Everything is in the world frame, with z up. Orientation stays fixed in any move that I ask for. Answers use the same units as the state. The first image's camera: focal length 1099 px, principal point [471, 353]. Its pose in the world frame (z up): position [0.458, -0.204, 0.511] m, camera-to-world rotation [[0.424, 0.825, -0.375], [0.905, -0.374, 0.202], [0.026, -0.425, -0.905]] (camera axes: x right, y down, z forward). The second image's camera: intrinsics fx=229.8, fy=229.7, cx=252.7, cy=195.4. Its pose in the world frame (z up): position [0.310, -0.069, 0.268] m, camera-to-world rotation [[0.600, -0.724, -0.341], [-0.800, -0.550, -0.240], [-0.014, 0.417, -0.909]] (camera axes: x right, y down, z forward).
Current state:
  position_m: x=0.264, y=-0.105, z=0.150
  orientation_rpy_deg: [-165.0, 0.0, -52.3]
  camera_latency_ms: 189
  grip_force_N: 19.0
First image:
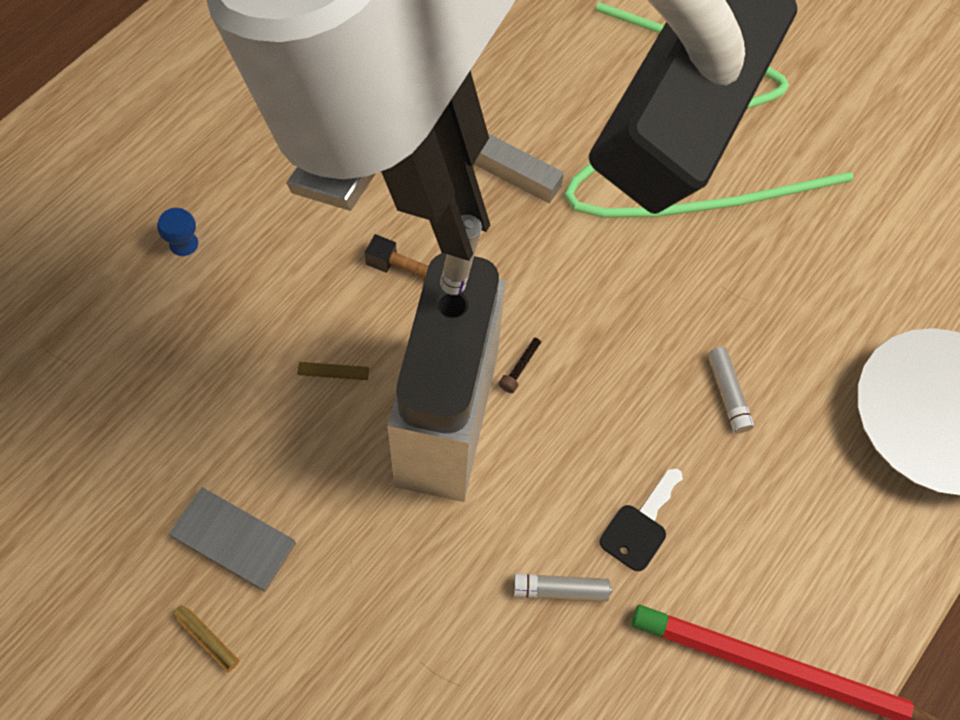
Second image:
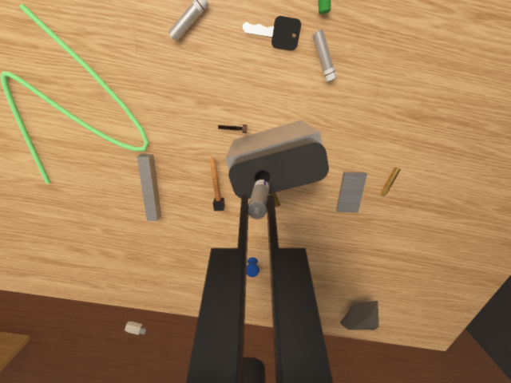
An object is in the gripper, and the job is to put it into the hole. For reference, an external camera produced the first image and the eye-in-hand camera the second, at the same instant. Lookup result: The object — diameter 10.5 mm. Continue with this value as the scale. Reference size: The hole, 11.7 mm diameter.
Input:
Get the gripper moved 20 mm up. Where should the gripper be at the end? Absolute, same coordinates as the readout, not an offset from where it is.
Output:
x=0.264, y=-0.105, z=0.170
